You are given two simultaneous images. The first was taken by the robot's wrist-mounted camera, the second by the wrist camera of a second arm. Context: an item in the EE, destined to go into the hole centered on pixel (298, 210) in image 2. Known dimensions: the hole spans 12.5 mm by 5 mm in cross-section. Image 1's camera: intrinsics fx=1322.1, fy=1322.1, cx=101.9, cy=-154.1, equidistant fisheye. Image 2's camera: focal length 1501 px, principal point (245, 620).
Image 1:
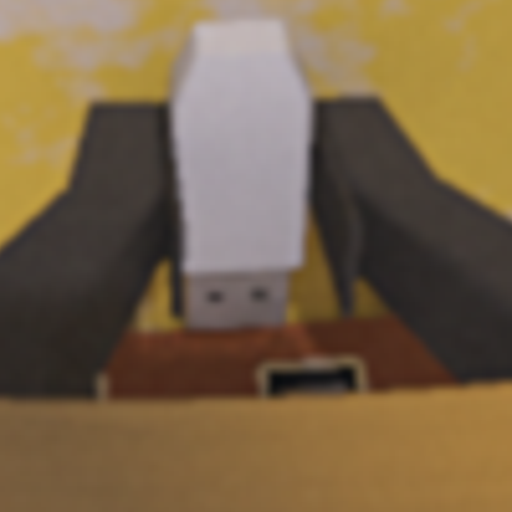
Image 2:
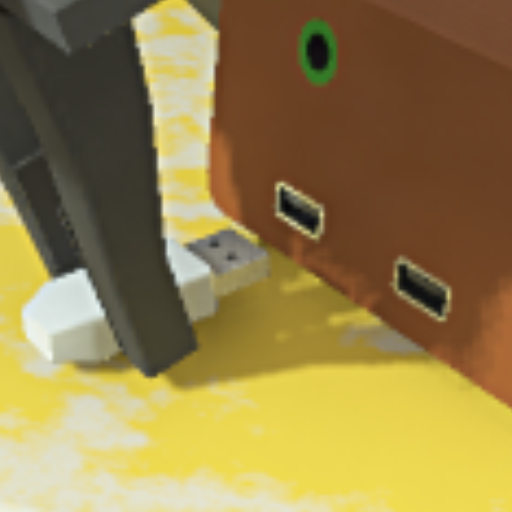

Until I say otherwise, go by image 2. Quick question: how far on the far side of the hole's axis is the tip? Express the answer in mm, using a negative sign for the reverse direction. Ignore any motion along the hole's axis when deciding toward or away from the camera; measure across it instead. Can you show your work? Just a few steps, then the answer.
Image 2: tip at (250, 251), hole at (298, 210)
Image 1: tip at (235, 314), hole at (312, 382)
Let g be the gap along the axis, d the offset away from image 2's camera, and s the offset downward in image 2
s ≈ 5.2 mm
In image 2 it looks 9.4 mm out along the axis: 0.81 g + 0.59 d - 0.01 s = 9.4
In image 1 it looks -10.4 mm across the axis (right is positive): 0.75 d - 0.66 s = -10.4
Solving: g = 18.4 mm, d = -9.3 mm
So: -9.3

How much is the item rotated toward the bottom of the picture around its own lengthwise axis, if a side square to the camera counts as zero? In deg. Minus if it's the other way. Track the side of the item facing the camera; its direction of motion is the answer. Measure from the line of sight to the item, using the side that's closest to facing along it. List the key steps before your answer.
Across its tip, its midline runs from (250, 239) to (251, 262)
Square to the camera, that would run from (245, 238) to (255, 263)
So it's rolled about 35° toward the bottom of the picture
So: 35

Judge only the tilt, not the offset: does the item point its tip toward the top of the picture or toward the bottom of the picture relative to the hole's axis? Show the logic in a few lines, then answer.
Tip at (250, 251)
30 mm back along its center line: (102, 310)
If it were straight, that would be at (101, 283)
The difference has a component of 26.0 px toward the bottom of the picture
At about 6.2 px/mm, that's 26.0 / 6.2 = 4.2 mm
Its tail end leans asin(4.2 / 30) = 8° that way, so its tip points toward the top of the picture
So: up

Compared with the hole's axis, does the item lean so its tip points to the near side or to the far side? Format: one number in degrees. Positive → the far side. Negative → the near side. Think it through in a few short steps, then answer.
If it were straight, the item would be seen about 56° from end-on
It's seen about 61° from end-on
Its tail end leans 61 - 56 = 5° to the far side, so its tip points to the near side
So: -5

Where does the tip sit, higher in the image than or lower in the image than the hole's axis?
lower
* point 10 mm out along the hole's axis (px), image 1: (317, 344)
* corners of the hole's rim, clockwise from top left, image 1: (264, 369), (356, 363), (360, 394), (267, 401)
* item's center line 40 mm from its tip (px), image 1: (239, 54)
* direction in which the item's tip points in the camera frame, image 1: [0.05, 0.89, 0.45]
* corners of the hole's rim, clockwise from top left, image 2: (279, 184), (320, 210), (317, 236), (276, 210)
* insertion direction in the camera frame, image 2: [0.81, -0.30, 0.50]
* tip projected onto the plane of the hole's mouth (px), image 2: (334, 232)
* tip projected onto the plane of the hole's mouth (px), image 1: (232, 388)
